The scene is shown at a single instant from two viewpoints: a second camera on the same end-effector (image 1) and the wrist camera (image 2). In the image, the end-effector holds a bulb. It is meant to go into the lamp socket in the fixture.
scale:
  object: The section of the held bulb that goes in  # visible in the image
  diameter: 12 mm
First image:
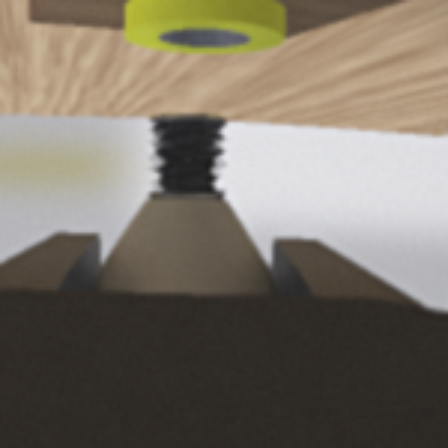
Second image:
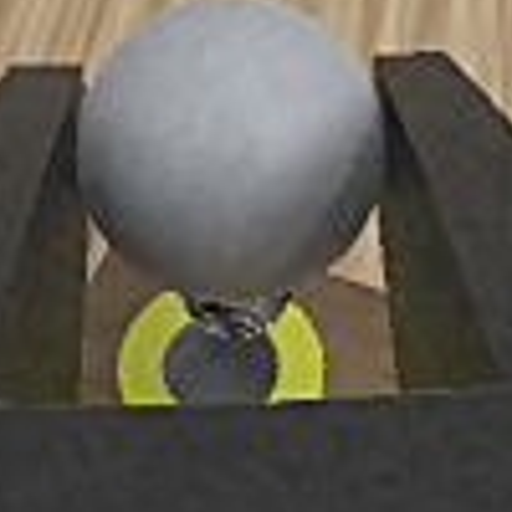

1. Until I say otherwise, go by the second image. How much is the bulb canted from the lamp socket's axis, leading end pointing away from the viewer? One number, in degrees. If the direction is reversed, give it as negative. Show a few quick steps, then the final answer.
Leading end at (236, 291)
30 mm back along its center line: (230, 135)
If it were straight, that would be at (231, 135)
The difference has a component of 0.3 px away from the viewer
At about 9.44 px/mm, that's 0.3 / 9.44 = 0.0 mm
Its tail end leans asin(0.0 / 30) = 0° that way
Final answer: 0

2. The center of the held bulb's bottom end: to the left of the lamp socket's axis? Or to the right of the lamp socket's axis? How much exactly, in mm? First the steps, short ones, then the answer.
Leading end at (236, 291), lamp socket at (220, 366)
Gap along the axis ≈ 11.1 mm
Pushed straight in, it lands at (238, 334)
Its miss has a component of 19.0 px to the right
Scale that way ≈ 8.91 px/mm
Offset = 19.0 / 8.91 = 2.1 mm
Final answer: right, 2.1 mm

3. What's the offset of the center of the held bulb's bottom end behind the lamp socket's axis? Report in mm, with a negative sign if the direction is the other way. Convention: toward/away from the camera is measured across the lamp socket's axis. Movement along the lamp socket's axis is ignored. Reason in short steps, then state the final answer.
The second image: leading end at (236, 291), lamp socket at (220, 366)
The first image: leading end at (188, 117), lamp socket at (204, 38)
Let g be the gap along the axis, d the offset away from the second image's camera, and s the offset to the right in the second image
s ≈ 2.1 mm
In the second image it looks 8.0 mm out along the axis: 0.4 g + 0.92 d - 0.02 s = 8.0
In the first image it looks 11.7 mm out along the axis: 0.98 g + 0.21 d = 11.7
Solving: g = 11.1 mm, d = 3.9 mm
Final answer: 3.9

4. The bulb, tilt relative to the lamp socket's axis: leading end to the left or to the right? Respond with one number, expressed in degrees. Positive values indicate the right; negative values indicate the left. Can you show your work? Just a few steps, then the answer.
Leading end at (236, 291)
30 mm back along its center line: (230, 135)
If it were straight, that would be at (231, 135)
The difference has a component of 1.0 px to the left
At about 11.55 px/mm, that's 1.0 / 11.55 = 0.1 mm
Its tail end leans asin(0.1 / 30) = 0° that way
Final answer: 0
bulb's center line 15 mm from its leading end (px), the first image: (186, 219)
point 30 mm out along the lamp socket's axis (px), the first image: (200, 247)
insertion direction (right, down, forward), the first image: [0.02, -1.00, -0.10]
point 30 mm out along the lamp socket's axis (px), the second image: (212, 238)
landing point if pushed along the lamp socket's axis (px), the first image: (190, 43)
